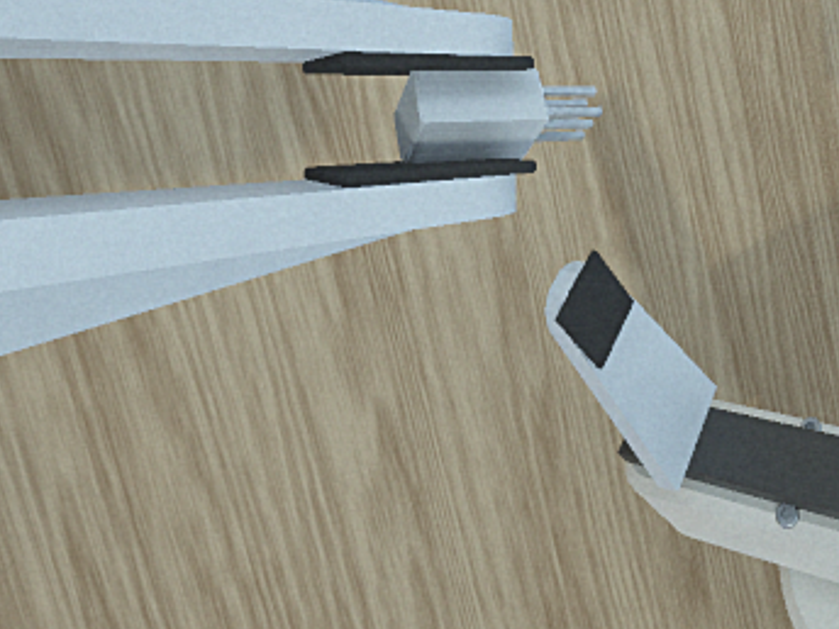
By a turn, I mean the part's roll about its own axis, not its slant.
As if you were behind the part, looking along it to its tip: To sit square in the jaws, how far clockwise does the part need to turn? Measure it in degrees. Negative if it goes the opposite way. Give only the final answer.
+31

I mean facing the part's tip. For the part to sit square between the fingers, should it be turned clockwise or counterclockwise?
Counterclockwise

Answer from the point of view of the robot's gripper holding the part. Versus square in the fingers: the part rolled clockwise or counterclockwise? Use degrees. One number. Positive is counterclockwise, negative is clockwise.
+31

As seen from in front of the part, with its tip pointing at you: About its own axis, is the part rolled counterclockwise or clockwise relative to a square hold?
Clockwise
